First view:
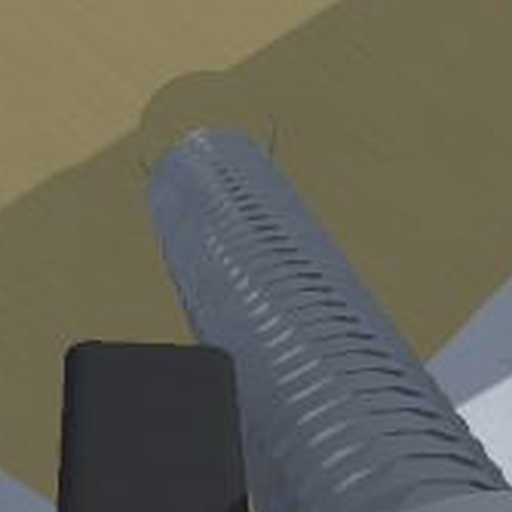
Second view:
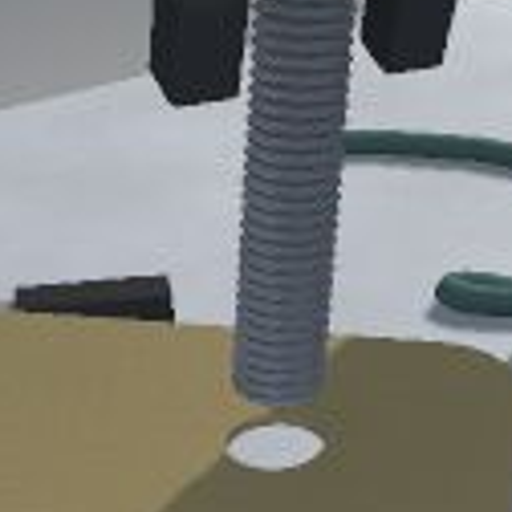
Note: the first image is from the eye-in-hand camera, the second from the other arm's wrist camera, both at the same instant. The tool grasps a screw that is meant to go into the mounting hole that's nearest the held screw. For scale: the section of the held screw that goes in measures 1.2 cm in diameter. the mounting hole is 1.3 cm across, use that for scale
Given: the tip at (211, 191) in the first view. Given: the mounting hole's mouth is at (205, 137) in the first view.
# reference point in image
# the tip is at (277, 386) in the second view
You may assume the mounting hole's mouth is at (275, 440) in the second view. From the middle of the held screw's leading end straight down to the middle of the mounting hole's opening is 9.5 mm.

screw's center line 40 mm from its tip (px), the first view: (352, 456)
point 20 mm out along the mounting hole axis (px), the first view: (227, 217)
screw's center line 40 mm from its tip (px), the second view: (299, 86)
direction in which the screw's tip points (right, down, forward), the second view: [-0.13, 0.88, 0.45]
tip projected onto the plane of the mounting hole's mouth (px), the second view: (280, 447)
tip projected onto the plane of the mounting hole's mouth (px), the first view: (202, 155)
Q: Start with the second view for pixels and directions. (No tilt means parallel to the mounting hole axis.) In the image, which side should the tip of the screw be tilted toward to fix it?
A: Right
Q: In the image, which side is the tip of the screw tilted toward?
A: Left
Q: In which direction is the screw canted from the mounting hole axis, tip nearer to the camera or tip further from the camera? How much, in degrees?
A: nearer, 2°
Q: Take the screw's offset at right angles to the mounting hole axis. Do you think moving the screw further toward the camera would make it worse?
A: Yes
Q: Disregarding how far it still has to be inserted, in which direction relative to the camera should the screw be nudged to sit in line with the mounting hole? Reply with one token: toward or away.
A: away
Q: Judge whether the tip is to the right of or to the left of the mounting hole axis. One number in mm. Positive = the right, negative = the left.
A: 0.6
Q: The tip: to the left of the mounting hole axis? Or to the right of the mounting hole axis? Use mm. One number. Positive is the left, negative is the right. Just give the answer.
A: -0.6
